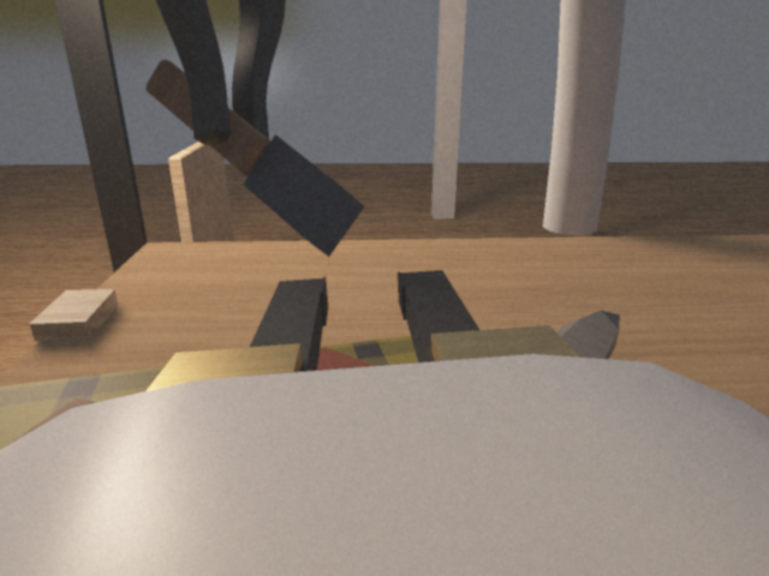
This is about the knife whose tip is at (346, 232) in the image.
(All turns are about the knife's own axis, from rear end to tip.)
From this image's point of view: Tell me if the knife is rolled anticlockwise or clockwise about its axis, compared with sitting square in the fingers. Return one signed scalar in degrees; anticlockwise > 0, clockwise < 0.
-13
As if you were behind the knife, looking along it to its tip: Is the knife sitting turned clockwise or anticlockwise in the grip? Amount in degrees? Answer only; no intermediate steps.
13° anticlockwise
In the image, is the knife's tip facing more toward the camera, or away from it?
toward
